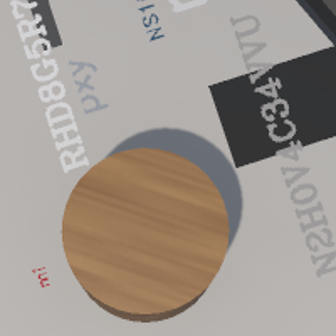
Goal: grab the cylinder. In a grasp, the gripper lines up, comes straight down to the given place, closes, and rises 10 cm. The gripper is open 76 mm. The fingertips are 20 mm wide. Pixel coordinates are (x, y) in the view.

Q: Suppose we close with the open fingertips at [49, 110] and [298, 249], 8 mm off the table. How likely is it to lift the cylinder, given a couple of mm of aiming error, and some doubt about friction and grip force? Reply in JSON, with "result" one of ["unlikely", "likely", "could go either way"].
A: {"result": "could go either way"}
